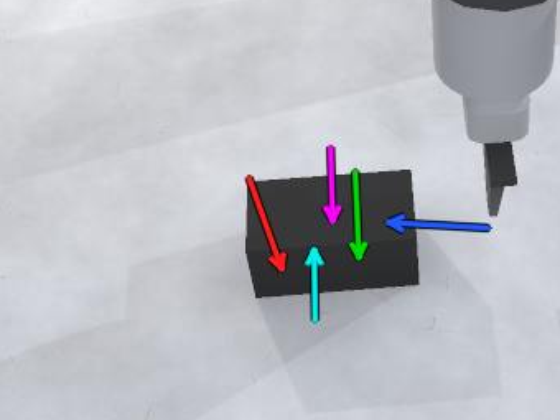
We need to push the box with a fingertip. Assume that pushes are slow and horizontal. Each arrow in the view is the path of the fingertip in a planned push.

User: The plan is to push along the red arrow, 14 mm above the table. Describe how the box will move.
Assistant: It slides, and turns counterclockwise by about 50° (seen from above).

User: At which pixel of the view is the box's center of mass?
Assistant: [333, 233]

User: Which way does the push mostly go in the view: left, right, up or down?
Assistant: down
